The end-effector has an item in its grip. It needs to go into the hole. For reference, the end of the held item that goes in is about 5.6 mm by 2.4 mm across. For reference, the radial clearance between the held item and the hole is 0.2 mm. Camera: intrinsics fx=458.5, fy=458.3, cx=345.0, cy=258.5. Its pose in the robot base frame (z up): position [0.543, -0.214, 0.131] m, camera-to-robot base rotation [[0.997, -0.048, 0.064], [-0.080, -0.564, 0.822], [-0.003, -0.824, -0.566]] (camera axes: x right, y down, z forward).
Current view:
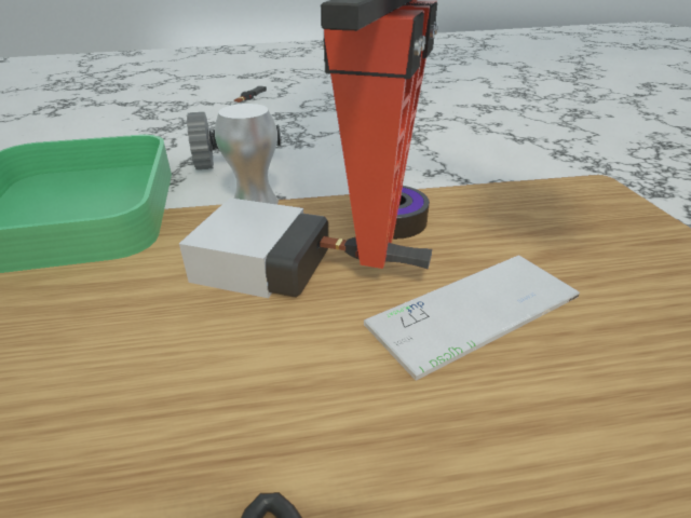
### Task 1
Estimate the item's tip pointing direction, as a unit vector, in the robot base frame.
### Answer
[-0.93, 0.36, 0.00]

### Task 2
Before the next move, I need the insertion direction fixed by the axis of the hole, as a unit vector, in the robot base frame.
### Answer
[-0.93, 0.36, 0.00]

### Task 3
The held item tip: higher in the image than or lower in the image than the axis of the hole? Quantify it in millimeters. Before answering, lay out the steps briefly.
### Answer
Tip at (321, 241), hole at (319, 244)
Gap along the axis ≈ 1.3 mm
Pushed straight in, it lands at (319, 241)
Its miss has a component of 3.1 px toward the top of the picture
Scale that way ≈ 2.11 px/mm
Offset = 3.1 / 2.11 = 1.5 mm
Answer: Higher, 1.5 mm

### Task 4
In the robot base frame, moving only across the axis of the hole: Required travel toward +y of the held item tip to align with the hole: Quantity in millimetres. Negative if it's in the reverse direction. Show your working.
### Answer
Move toward the bottom of the picture ≈ 1.5 mm, along [-0.20, -0.52, -0.83]
Move further from the camera ≈ 0.2 mm, along [0.30, 0.77, -0.56]
y: 1.5 × -0.52 + 0.2 × 0.77 = -0.6 mm
Answer: -0.6

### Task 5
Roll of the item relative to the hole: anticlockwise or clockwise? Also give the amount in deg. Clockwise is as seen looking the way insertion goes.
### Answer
Can't tell exactly from this view: somewhere between 18° clockwise and 25° anticlockwise. I'd look again from closer, or from another side.

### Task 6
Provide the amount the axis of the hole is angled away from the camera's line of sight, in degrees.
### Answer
73°

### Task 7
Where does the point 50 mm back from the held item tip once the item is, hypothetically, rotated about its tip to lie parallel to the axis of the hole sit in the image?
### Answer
(427, 258)

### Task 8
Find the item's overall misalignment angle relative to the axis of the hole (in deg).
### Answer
0°
